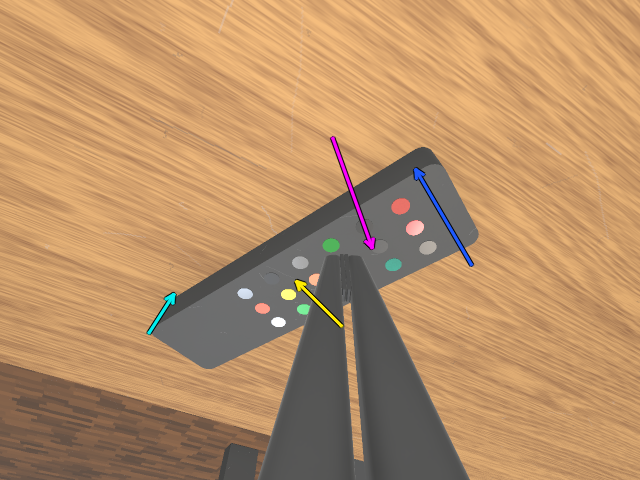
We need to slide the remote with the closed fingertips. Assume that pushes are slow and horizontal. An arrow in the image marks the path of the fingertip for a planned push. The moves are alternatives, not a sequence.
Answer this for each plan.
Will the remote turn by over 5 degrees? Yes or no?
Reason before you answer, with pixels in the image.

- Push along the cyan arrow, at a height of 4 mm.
Center of mass: (296, 278)
Path: (148, 332) to (173, 294)
Looking along the push, its line passes 43 mm left of the center of mass.
Pushing on the left turns it clockwise.
Answer: Yes

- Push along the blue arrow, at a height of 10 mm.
Center of mass: (296, 278)
Path: (471, 264) to (415, 169)
Looking along the push, its line passes 71 mm right of the center of mass.
Pushing on the right turns it counterclockwise.
Answer: Yes
